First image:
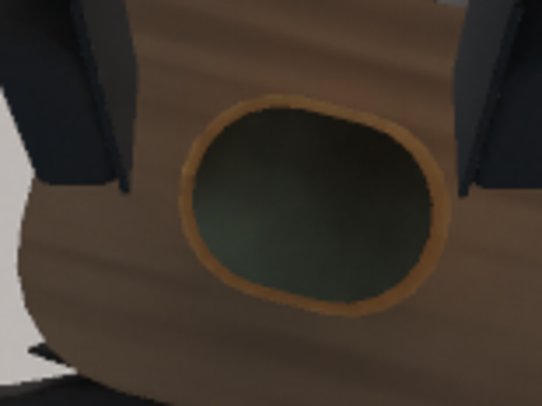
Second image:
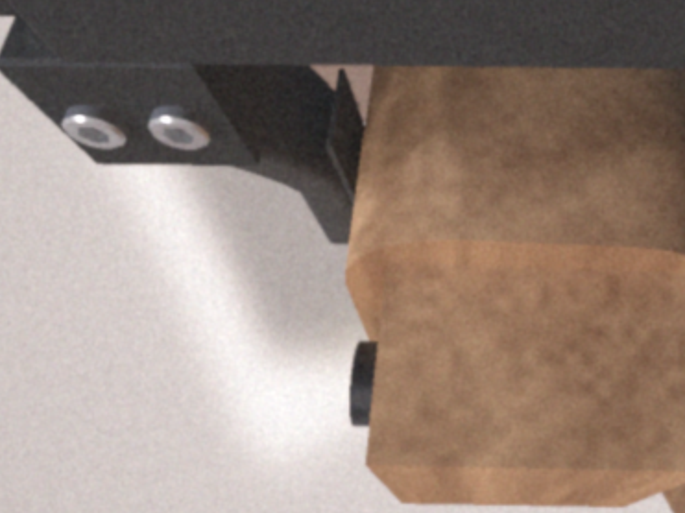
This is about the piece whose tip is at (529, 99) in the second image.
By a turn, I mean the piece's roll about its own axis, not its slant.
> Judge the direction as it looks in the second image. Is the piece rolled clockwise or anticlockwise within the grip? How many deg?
4 degrees clockwise
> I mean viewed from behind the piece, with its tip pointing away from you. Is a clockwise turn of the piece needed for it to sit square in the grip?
No
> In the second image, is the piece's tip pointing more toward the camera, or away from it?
Away
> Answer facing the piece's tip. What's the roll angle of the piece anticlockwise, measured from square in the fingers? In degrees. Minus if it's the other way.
4
